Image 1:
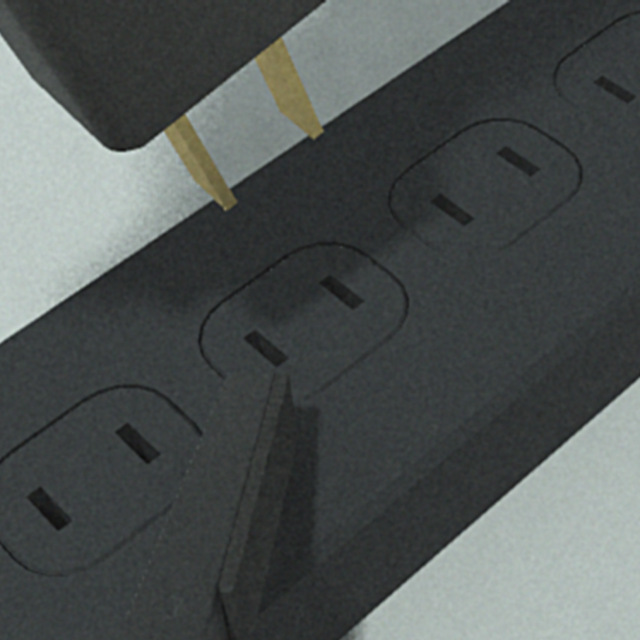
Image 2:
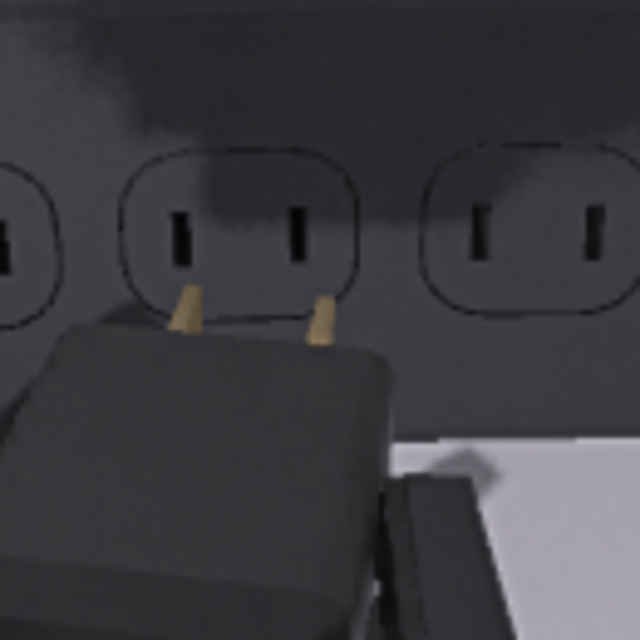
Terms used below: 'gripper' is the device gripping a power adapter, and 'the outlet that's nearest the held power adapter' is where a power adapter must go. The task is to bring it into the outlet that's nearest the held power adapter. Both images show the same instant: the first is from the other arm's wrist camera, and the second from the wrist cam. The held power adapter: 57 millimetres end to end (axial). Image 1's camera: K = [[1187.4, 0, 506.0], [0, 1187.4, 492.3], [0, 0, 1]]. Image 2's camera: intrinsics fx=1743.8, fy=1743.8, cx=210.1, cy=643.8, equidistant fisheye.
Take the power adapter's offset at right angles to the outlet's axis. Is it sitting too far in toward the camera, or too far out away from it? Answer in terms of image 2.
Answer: Too far in toward the camera
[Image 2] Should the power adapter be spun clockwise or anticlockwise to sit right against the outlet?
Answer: anticlockwise
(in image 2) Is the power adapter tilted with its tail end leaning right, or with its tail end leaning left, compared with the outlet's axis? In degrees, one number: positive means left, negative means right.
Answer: +10
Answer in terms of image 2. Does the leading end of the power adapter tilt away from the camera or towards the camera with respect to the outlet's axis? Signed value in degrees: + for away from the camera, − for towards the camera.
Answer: 0
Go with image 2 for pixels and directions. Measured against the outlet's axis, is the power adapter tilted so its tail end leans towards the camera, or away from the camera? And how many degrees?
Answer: 0°
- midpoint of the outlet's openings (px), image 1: x=304, y=319
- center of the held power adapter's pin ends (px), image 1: x=260, y=158
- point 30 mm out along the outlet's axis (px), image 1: x=251, y=138
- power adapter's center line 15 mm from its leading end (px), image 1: x=208, y=60
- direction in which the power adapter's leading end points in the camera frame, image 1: [0.16, 0.40, 0.90]
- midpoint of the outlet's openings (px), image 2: x=240, y=237
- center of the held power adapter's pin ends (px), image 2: x=260, y=317
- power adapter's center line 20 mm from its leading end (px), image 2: x=224, y=426
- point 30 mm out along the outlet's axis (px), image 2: x=242, y=373
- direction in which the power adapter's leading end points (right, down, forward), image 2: [0.18, -0.62, 0.76]
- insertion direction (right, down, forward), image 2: [0.01, -0.62, 0.78]
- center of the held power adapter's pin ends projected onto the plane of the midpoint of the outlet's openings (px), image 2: x=256, y=213
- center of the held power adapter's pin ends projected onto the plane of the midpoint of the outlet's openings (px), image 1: x=301, y=300
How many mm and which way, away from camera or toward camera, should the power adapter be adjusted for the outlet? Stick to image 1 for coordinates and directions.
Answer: 3.3 mm toward the camera.
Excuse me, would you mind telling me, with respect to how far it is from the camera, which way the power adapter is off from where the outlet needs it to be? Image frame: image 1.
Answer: Too far from the camera
